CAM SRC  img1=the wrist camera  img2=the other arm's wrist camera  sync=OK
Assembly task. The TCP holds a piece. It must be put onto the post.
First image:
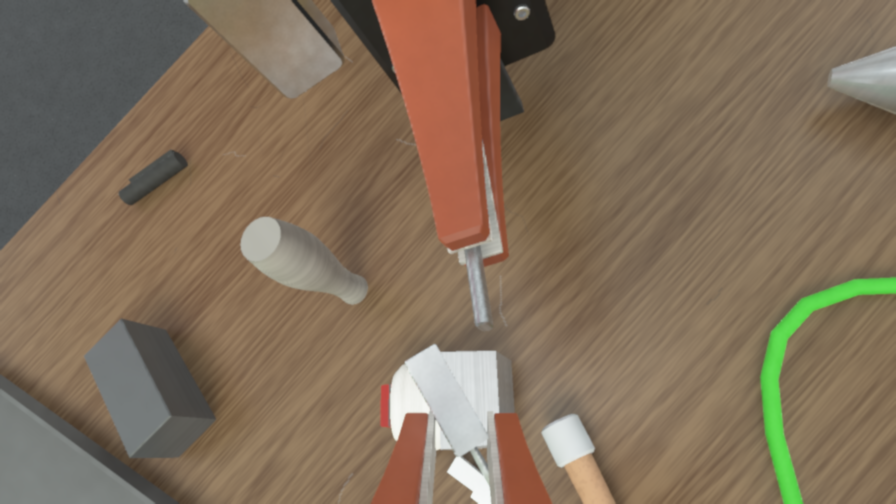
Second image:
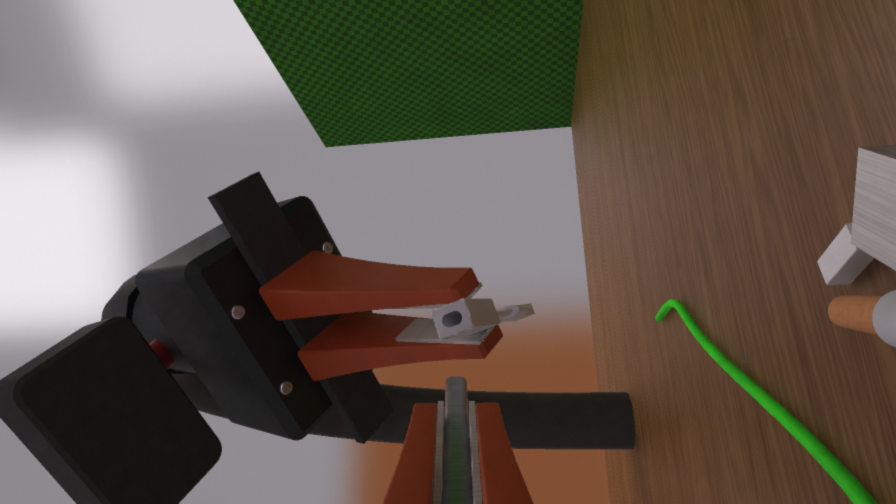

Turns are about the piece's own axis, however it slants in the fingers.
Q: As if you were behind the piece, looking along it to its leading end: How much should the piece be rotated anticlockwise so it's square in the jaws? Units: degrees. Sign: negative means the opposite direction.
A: +5.2

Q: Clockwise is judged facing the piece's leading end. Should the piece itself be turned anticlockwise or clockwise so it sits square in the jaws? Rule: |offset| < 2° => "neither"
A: Clockwise
